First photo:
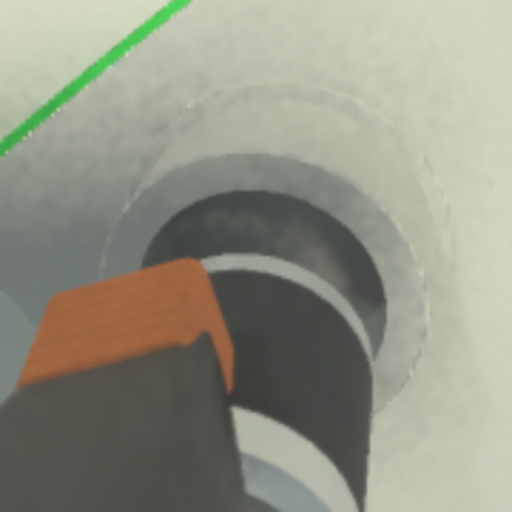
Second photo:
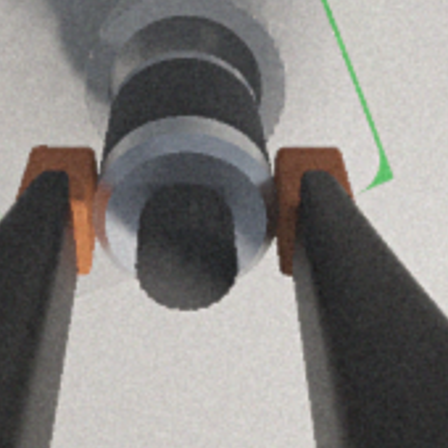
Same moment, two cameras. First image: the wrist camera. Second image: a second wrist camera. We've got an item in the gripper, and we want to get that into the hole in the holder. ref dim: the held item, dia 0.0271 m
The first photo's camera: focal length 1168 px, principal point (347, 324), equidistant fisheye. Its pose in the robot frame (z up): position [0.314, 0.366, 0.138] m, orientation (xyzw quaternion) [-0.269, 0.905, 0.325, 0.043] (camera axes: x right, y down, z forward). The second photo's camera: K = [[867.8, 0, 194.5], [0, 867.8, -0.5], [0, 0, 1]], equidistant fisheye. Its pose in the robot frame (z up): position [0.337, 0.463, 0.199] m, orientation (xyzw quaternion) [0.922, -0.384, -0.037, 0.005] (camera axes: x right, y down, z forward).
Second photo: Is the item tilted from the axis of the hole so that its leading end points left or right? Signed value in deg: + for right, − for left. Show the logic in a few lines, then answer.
Leading end at (184, 116)
50 mm back along its center line: (186, 265)
If it were straight, that would be at (181, 243)
The difference has a component of 6.1 px right
At about 7.68 px/mm, that's 6.1 / 7.68 = 0.8 mm
Its tail end leans asin(0.8 / 50) = 1° that way, so its leading end points left
So: -1

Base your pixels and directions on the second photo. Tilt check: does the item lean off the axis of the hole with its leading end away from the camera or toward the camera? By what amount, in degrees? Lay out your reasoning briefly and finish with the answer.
If it were straight, the item would be seen about 19° from end-on
It's seen about 23° from end-on
Its tail end leans 23 - 19 = 4° away from the camera, so its leading end points toward the camera
So: toward, 4°

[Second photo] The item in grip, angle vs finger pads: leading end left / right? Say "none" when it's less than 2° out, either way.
none

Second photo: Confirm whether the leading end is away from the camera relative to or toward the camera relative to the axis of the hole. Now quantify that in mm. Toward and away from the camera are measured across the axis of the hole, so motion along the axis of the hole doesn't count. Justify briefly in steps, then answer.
The second photo: leading end at (184, 116), hole at (185, 90)
The first photo: leading end at (251, 358), hole at (260, 307)
Let g be the gap along the axis, d the offset away from the second photo's camera, and s the offset to the right in the second photo
s ≈ -0.1 mm
In the second photo it looks 4.9 mm out along the axis: 0.3 g + 0.95 d = 4.9
In the first photo it looks 5.6 mm out along the axis: 0.51 g - 0.48 d - 0.72 s = 5.6
Solving: g = 12.1 mm, d = 1.3 mm
So: away, 1.3 mm

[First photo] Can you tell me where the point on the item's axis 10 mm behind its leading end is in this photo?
(239, 406)

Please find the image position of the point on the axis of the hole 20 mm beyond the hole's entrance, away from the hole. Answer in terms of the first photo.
(225, 398)

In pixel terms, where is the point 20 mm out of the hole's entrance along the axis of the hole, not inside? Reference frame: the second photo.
(184, 124)

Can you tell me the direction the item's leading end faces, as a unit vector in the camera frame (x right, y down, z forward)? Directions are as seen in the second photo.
[-0.02, -0.27, 0.96]

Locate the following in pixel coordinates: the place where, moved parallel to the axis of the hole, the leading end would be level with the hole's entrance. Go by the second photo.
(184, 96)

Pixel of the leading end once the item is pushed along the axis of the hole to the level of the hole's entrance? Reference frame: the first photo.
(270, 306)

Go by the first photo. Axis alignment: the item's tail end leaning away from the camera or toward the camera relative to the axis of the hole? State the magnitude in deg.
toward, 3°

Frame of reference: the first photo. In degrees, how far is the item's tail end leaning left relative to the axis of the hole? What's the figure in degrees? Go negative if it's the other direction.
-3

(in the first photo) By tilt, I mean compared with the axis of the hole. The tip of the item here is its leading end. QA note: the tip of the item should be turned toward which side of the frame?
Right
